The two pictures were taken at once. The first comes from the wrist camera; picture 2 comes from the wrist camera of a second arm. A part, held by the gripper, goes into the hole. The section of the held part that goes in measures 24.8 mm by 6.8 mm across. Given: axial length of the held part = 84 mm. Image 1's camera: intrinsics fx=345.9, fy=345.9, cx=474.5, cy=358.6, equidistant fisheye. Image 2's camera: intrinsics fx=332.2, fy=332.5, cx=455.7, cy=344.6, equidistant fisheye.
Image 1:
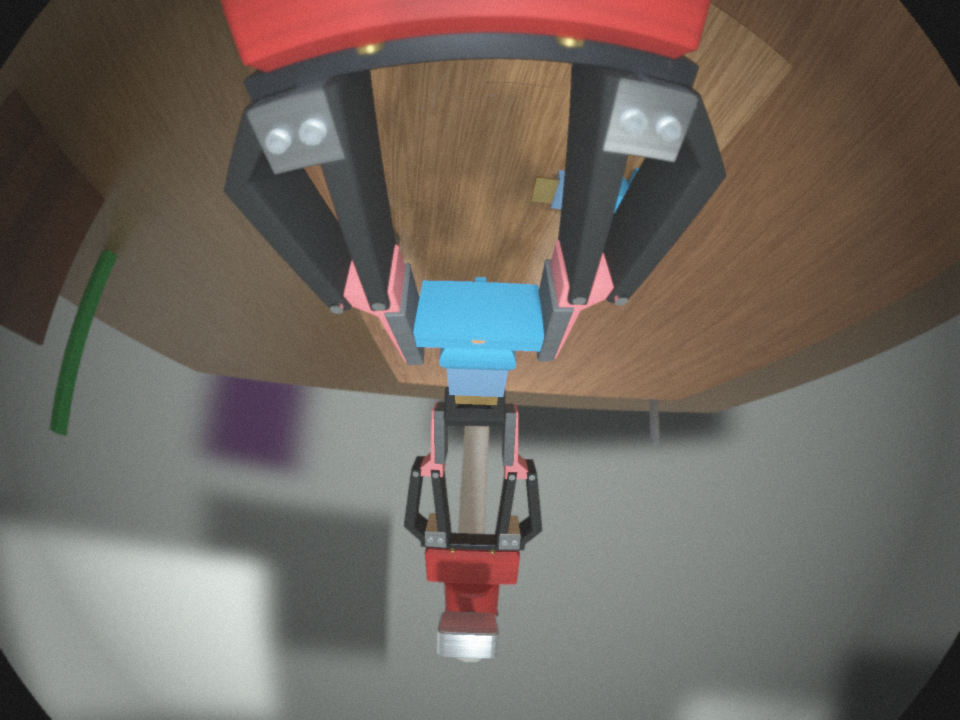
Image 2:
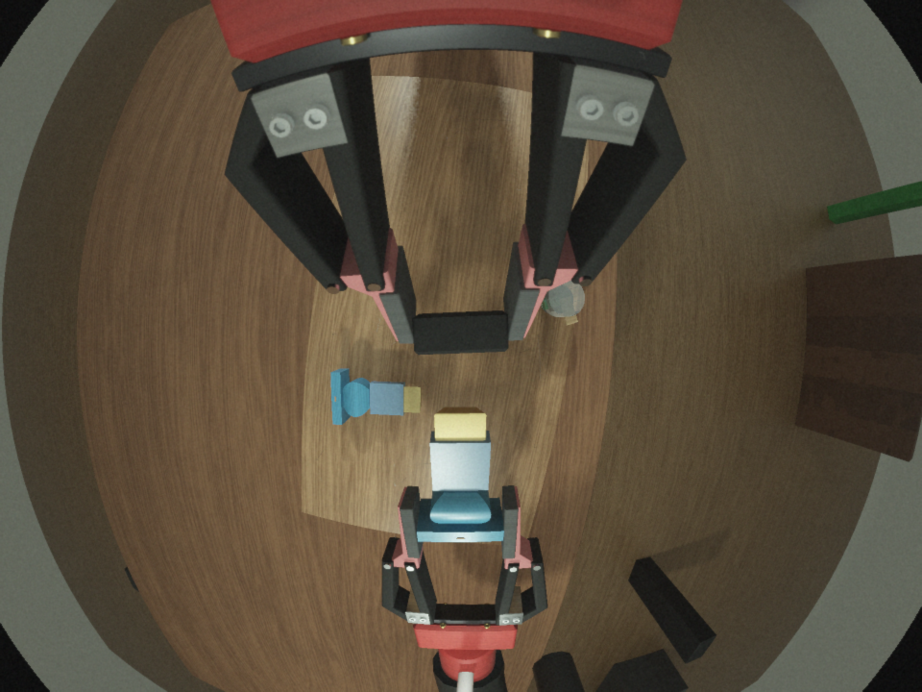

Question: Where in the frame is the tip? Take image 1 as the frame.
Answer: x=476, y=399
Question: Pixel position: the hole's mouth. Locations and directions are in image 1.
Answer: x=474, y=403
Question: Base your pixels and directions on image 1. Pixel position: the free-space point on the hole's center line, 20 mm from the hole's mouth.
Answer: x=473, y=393
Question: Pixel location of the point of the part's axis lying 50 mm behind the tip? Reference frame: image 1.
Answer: x=478, y=353
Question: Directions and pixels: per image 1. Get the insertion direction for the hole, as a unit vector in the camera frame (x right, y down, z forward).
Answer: [0.03, 0.43, 0.90]
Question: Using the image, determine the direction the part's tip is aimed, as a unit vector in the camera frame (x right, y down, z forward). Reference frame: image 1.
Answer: [-0.01, 0.55, 0.84]
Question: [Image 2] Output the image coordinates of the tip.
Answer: x=460, y=410
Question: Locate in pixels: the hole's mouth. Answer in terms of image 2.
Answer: x=462, y=348
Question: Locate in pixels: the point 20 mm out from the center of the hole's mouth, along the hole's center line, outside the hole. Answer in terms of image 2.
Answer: x=464, y=388
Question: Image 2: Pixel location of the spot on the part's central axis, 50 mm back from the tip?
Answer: x=460, y=486
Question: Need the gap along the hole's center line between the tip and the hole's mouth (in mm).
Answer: 28.9 mm
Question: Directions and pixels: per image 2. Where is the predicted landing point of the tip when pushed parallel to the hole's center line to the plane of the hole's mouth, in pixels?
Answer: x=457, y=351
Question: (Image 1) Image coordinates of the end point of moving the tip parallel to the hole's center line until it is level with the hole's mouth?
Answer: x=477, y=412
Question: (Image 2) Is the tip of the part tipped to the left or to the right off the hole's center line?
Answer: right
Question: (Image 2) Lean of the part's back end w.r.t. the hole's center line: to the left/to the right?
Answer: left
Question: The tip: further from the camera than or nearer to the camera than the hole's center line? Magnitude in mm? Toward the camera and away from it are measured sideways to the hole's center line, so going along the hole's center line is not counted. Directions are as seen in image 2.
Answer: nearer, 6.9 mm
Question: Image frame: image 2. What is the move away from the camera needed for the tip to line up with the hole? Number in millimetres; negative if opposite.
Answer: 6.9
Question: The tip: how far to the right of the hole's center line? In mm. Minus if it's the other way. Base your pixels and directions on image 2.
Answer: -2.4
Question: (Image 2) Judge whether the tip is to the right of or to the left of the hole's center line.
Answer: left
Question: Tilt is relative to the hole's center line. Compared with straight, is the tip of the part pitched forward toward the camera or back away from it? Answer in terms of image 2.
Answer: The tip is pitched forward toward the camera.
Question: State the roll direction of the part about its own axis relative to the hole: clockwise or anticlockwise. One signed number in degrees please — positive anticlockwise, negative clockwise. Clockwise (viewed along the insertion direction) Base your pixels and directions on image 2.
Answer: -1.1
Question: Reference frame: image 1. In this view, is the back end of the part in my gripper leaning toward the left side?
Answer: No
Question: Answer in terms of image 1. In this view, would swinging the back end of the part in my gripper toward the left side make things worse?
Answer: No
